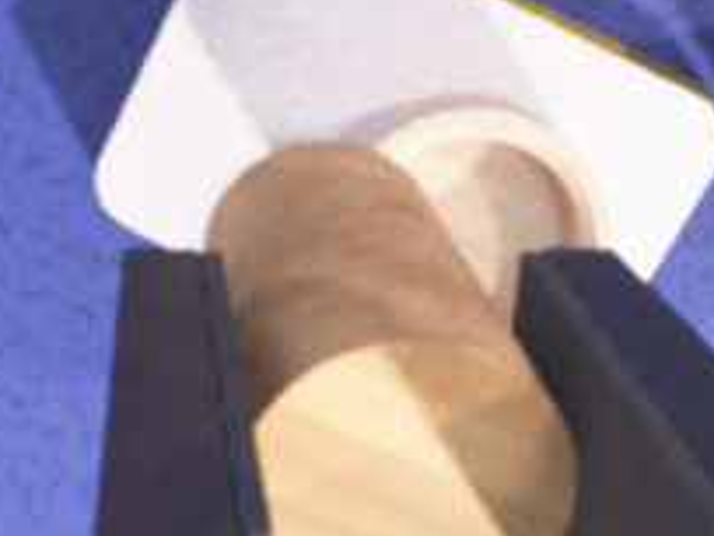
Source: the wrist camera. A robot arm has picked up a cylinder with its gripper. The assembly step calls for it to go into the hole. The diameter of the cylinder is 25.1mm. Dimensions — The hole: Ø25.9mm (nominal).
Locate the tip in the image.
[320, 254]
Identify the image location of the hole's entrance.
[471, 246]
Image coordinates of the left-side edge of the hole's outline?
[361, 242]
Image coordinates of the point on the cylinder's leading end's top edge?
[326, 139]
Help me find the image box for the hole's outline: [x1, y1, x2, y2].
[361, 139, 583, 350]
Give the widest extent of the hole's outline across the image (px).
224 px
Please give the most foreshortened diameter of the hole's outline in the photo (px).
211 px
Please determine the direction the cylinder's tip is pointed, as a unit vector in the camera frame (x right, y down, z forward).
[0.00, -0.38, 0.93]
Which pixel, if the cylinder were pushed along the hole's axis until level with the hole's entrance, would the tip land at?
[325, 209]
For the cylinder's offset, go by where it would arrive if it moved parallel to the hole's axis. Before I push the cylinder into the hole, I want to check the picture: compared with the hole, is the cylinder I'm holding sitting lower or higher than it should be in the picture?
higher
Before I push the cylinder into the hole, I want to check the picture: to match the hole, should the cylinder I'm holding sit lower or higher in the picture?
lower
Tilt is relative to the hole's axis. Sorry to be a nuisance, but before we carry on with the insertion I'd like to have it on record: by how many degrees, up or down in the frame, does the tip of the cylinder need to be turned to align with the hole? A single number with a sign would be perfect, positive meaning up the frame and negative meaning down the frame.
-8°
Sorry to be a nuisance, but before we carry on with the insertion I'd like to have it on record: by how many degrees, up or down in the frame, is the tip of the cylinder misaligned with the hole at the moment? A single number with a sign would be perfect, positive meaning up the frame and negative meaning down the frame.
+8°
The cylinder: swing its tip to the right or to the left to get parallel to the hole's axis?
Right
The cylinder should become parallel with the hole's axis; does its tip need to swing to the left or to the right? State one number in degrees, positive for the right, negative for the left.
9
